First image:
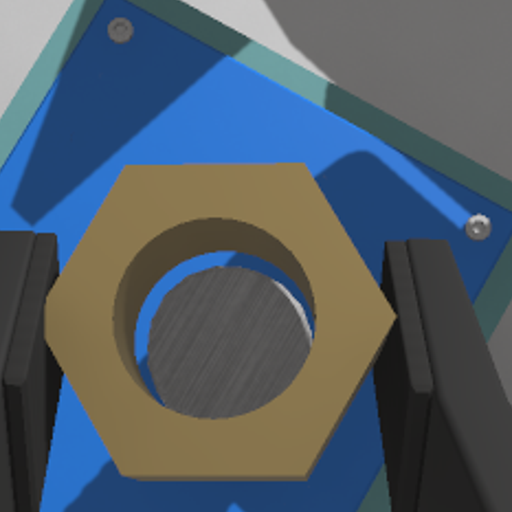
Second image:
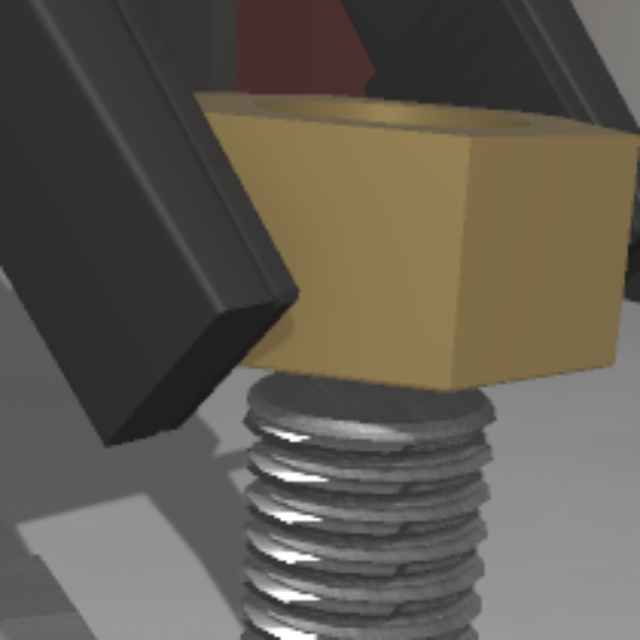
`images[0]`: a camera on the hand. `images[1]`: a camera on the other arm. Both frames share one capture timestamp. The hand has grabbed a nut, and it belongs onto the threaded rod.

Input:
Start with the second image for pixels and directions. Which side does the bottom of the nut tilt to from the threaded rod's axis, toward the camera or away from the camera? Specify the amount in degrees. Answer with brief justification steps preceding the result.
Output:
If it were straight, the nut would be seen about 77° from end-on
It's seen about 79° from end-on
Its upper end leans 79 - 77 = 2° away from the camera, so its bottom points toward the camera
=> Toward, 2 degrees
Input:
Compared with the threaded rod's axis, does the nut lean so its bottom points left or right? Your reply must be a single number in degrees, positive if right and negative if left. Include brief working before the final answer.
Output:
Bottom at x=376, y=339
10 mm back along its center line: x=385, y=208
If it were straight, that would be at x=383, y=209
The difference has a component of 2.1 px right
At about 13.27 px/mm, that's 2.1 / 13.27 = 0.2 mm
Its upper end leans asin(0.2 / 10) = 1° that way, so its bottom points left
=> -1
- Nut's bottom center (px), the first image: x=225, y=340
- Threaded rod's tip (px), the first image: x=228, y=346
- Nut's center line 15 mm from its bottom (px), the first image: x=215, y=320
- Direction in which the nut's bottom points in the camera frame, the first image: [0.05, 0.11, 0.99]
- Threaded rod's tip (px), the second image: x=371, y=391
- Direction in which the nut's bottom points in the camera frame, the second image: [-0.07, 0.95, 0.31]
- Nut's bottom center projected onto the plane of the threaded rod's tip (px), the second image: x=374, y=391
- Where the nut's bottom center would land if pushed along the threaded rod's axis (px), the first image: x=226, y=346
